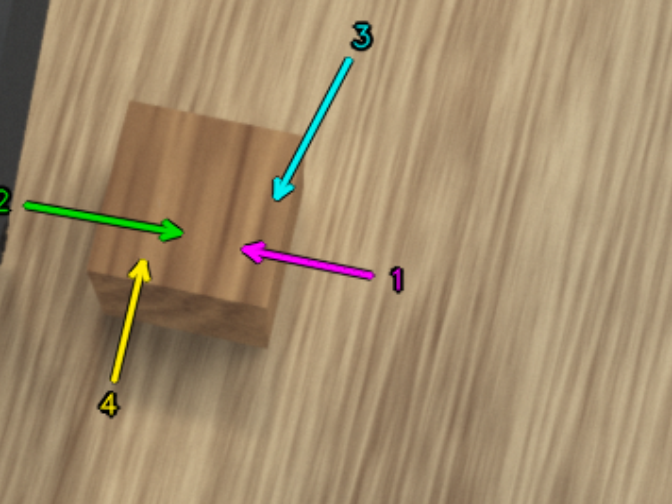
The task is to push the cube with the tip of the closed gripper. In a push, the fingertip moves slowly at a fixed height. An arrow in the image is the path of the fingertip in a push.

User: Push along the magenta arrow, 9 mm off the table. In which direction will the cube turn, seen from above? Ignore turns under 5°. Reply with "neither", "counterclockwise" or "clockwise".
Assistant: neither
